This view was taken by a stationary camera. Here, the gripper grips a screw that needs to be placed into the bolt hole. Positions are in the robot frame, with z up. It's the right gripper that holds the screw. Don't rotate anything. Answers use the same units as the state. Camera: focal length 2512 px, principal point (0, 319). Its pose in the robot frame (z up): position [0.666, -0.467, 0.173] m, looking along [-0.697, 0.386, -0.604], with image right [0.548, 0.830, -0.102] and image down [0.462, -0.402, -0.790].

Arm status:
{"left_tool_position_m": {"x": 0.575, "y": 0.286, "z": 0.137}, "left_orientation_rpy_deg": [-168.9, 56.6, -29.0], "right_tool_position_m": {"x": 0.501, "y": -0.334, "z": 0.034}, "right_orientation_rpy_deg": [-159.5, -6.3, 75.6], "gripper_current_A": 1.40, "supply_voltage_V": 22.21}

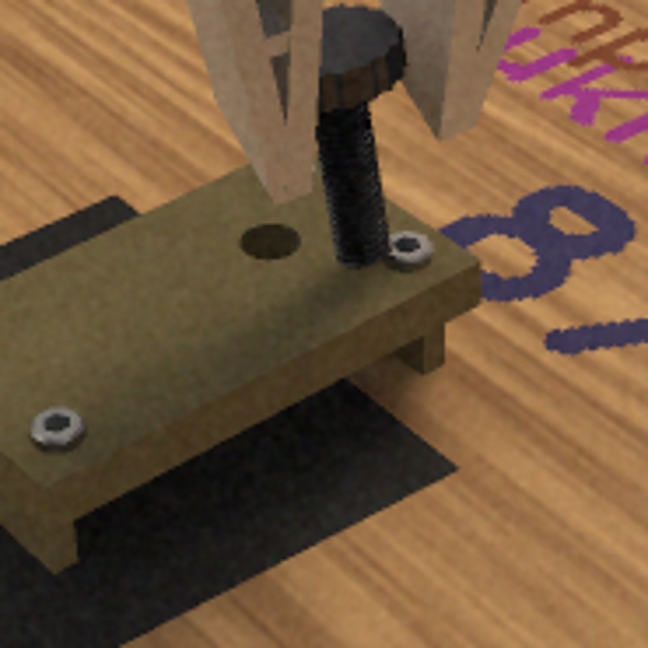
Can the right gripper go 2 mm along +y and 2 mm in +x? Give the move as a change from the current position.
{"x": 0.002, "y": 0.002, "z": 0.000}
